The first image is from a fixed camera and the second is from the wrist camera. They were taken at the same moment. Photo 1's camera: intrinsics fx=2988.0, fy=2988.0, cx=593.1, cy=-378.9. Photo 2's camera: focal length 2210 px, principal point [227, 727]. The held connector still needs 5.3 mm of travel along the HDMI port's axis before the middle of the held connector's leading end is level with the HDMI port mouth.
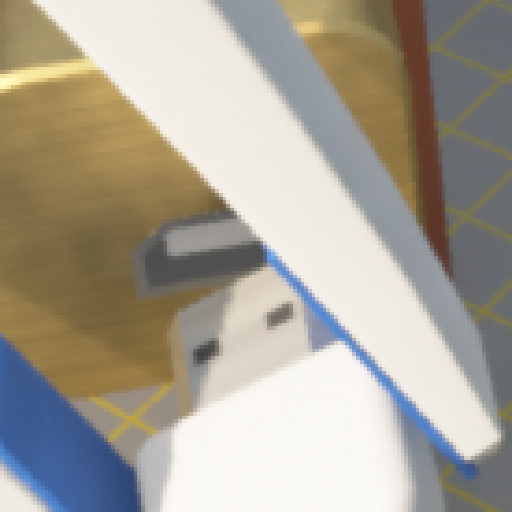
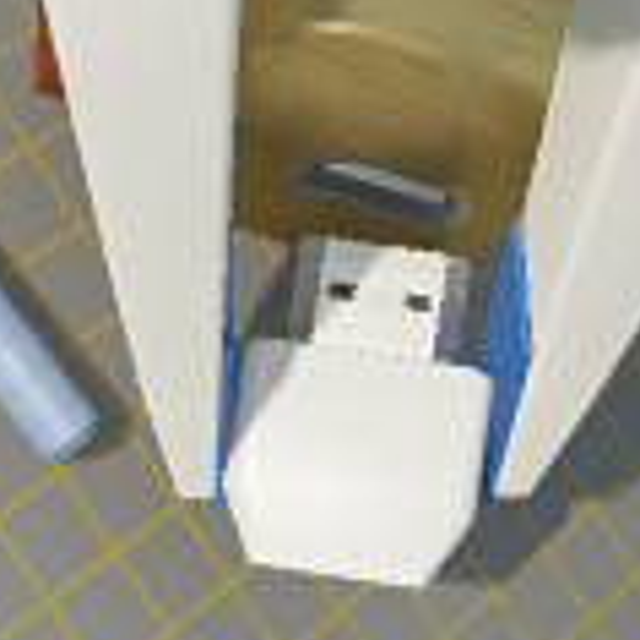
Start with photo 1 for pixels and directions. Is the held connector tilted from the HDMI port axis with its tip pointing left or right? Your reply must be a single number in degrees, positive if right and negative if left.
-2
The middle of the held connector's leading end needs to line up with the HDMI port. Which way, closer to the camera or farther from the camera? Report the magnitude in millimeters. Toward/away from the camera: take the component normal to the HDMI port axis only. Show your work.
Photo 1: tip at [250, 291], HDMI port at [244, 243]
Photo 2: tip at [386, 249], HDMI port at [385, 191]
Let g be the gap along the axis, d the offset away from photo 1's camera, and s the offset to the right in photo 1
s ≈ 0.0 mm
In photo 1 it looks 3.4 mm out along the axis: 0.67 g + 0.74 d = 3.4
In photo 2 it looks 4.6 mm out along the axis: 0.88 g + 0.39 d + 0.27 s = 4.6
Solving: g = 5.3 mm, d = -0.2 mm
Answer: 0.2 mm farther
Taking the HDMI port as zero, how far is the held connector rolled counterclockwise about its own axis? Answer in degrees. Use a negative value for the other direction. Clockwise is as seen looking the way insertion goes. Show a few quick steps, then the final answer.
Across its tip, its midline runs from [170, 332] to [331, 250]
Matched to the HDMI port, that would run from [153, 311] to [346, 271]
So it's rolled about 29° counterclockwise
Answer: 29
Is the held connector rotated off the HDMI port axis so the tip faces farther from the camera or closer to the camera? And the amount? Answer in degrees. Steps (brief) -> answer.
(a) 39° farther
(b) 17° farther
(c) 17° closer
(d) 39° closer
Tip at [250, 291]
10 mm back along its center line: [274, 416]
If it were straight, that would be at [265, 390]
The difference has a component of 31.6 px farther from the camera
At about 10.46 px/mm, that's 31.6 / 10.46 = 3.0 mm
Its rear end leans asin(3.0 / 10) = 17° that way, so its tip points closer to the camera
Answer: c
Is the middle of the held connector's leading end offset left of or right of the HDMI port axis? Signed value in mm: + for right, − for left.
0.0
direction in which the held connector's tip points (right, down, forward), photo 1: [-0.24, -0.73, 0.64]
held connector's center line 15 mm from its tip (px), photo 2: [358, 432]
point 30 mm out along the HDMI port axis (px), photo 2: [381, 536]
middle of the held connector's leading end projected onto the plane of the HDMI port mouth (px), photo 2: [386, 190]
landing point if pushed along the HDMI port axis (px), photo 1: [243, 241]
